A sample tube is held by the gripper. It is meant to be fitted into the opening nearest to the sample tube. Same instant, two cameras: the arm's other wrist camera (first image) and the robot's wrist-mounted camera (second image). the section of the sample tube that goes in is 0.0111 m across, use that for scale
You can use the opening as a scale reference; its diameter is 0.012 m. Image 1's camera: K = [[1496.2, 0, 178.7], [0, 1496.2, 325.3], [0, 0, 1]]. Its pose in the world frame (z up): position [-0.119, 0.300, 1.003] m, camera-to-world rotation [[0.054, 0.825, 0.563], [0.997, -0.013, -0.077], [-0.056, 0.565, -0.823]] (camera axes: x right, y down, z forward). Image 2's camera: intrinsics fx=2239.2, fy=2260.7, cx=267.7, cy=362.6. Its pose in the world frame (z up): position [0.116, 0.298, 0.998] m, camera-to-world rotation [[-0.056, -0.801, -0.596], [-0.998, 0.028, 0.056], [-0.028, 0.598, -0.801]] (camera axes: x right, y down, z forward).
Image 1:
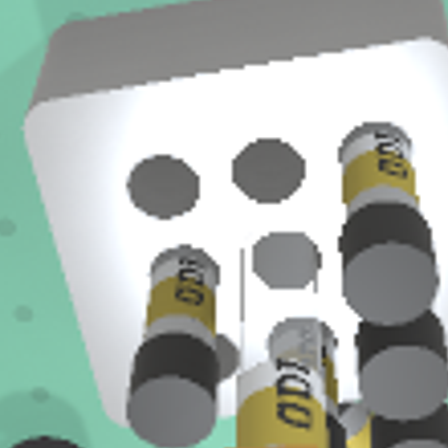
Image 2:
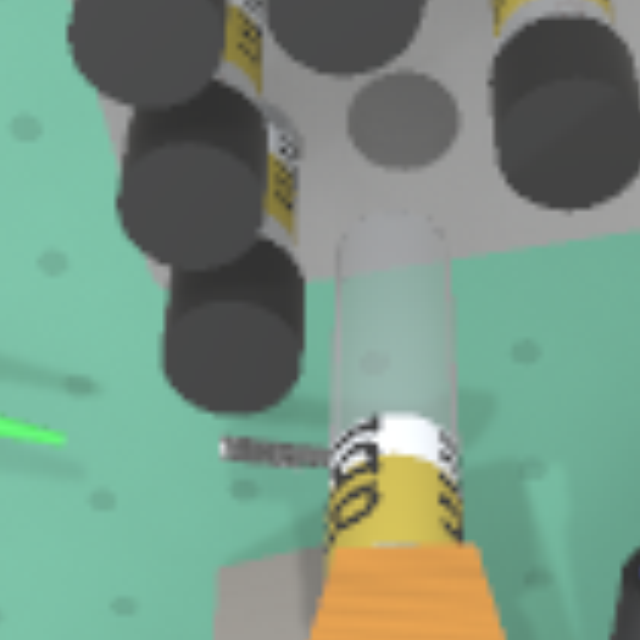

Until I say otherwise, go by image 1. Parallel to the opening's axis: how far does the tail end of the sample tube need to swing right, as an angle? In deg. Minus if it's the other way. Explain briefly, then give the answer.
Tip at (277, 252)
30 mm back along its center line: (280, 379)
If it were straight, that would be at (277, 375)
The difference has a component of 3.2 px right
At about 7.82 px/mm, that's 3.2 / 7.82 = 0.4 mm
Its tail end leans asin(0.4 / 30) = 1° that way, so its tip points left
Answer: -1
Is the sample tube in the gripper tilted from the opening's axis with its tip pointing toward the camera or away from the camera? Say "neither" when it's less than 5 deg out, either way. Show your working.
If it were straight, the sample tube would be seen about 32° from end-on
It's seen about 33° from end-on
Its tail end leans 33 - 32 = 1° away from the camera, so its tip points toward the camera
Answer: neither
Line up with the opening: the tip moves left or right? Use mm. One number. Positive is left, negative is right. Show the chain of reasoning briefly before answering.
Tip at (277, 252), opening at (268, 171)
Gap along the axis ≈ 24.5 mm
Pushed straight in, it lands at (277, 171)
Its miss has a component of 9.2 px right
Scale that way ≈ 6.34 px/mm
Offset = 9.2 / 6.34 = 1.5 mm
Answer: 1.5
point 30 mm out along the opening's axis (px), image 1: (267, 273)
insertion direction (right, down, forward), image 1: [0.06, -0.56, 0.82]
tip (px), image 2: (393, 253)
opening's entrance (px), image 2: (403, 122)
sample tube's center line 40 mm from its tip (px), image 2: (394, 519)
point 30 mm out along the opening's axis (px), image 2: (409, 286)
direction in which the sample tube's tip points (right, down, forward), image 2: [0.04, -0.58, 0.81]
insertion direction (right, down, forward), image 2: [0.03, -0.60, 0.80]
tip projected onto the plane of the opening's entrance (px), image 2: (389, 122)
